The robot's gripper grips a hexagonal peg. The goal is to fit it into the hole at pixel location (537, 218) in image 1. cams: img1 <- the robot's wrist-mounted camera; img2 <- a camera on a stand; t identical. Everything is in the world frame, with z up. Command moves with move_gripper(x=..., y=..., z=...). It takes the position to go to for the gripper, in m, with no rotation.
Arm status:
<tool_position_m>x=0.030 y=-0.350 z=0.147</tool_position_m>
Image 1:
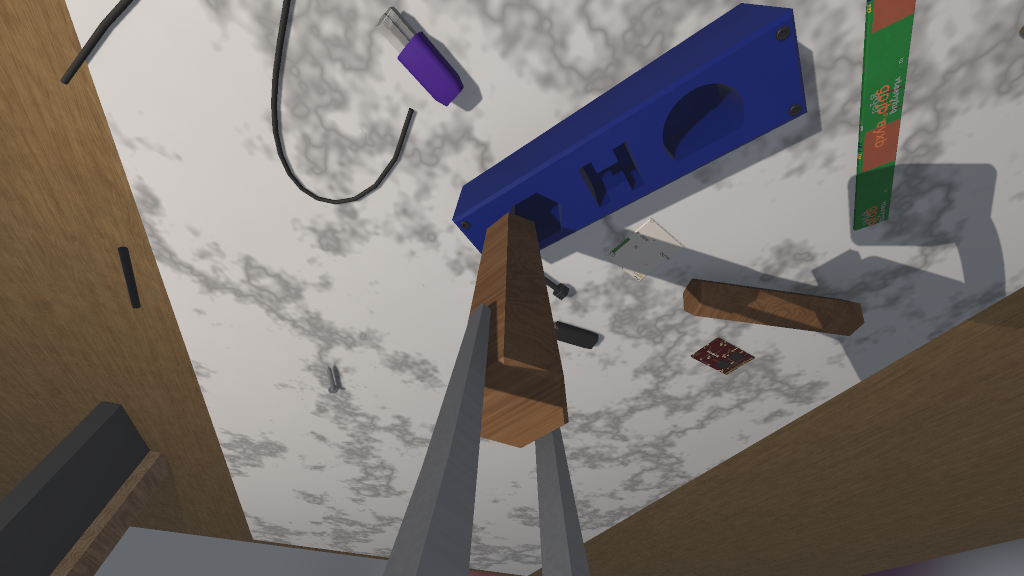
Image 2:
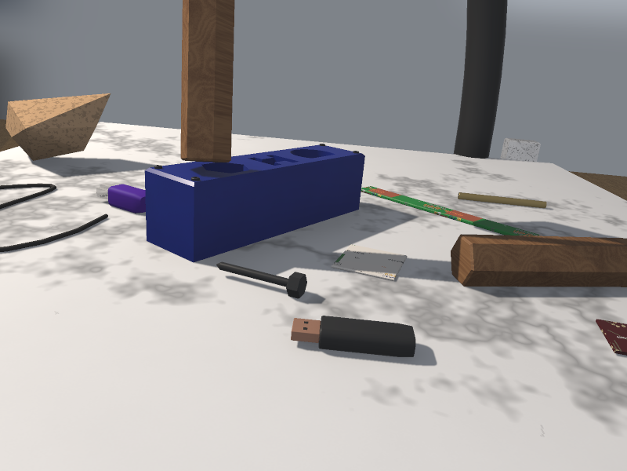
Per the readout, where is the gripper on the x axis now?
0.030
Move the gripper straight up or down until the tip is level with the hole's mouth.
move_gripper(x=0.030, y=-0.350, z=0.141)
